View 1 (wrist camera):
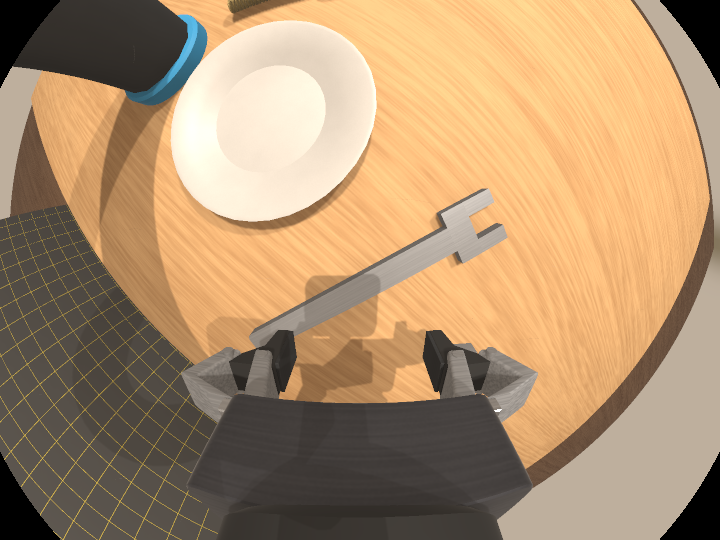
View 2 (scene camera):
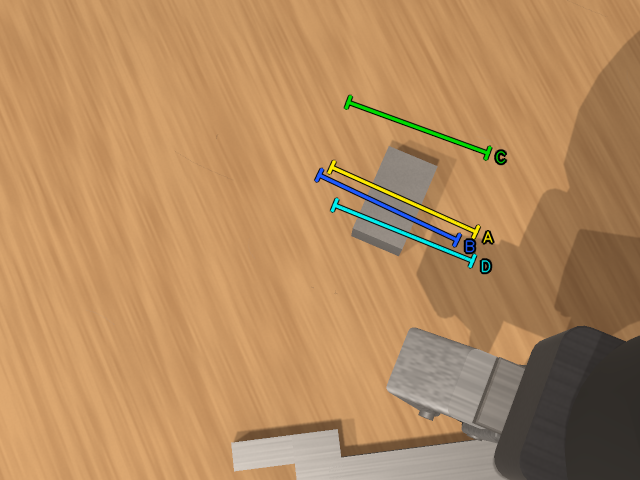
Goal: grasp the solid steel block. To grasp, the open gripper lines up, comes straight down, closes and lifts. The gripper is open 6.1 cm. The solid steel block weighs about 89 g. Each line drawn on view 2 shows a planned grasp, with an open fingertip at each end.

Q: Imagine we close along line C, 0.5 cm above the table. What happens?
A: The fingers miss it, and close on air.
